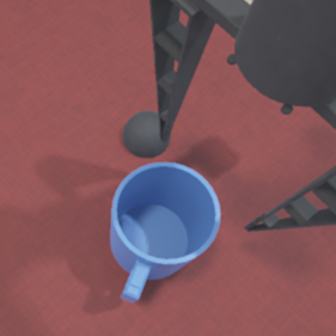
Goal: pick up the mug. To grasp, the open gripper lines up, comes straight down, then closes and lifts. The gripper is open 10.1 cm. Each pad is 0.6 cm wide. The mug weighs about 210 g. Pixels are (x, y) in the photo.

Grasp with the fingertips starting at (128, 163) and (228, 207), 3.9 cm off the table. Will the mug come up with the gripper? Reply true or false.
false
